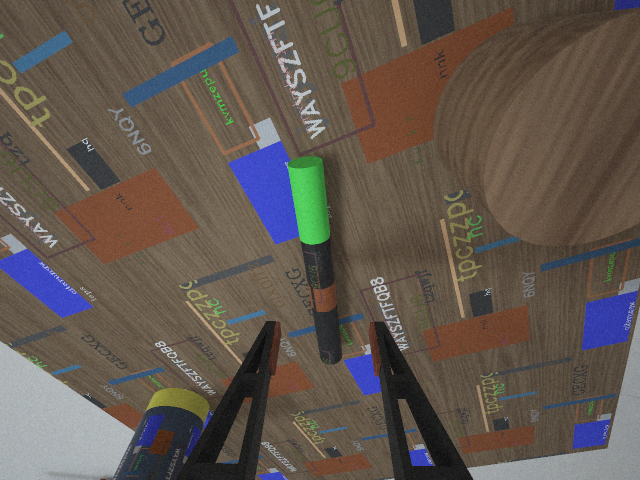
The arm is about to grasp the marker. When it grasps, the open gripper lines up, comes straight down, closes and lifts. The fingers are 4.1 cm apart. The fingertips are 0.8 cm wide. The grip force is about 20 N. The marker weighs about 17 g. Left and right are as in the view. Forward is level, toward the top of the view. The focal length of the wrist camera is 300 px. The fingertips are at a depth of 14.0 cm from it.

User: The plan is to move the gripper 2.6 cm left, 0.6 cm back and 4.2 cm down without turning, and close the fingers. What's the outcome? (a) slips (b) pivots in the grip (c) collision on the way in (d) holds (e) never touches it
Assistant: c

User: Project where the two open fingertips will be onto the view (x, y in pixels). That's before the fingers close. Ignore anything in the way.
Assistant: (247, 278) and (315, 278)

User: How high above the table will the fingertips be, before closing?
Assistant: 0.5 cm

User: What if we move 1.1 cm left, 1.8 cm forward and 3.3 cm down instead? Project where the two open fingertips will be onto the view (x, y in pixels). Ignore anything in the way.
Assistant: (265, 255) and (343, 255)

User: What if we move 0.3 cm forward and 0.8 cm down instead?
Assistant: (282, 309) and (367, 309)
